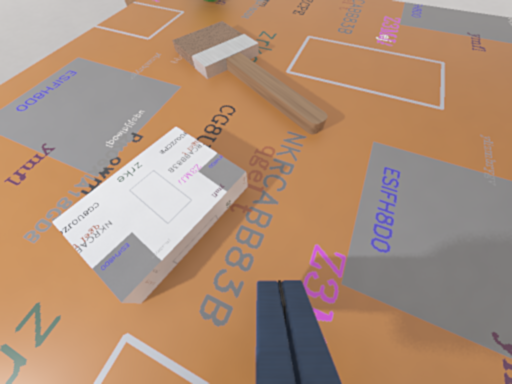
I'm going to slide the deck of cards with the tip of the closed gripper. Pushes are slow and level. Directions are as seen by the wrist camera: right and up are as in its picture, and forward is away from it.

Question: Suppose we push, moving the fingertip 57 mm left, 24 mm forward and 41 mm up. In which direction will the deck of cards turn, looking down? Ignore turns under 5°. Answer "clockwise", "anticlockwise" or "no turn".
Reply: no turn

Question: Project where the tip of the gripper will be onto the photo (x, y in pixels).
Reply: [183, 215]

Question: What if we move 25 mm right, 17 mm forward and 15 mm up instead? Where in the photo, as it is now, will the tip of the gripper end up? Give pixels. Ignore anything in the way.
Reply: [317, 259]
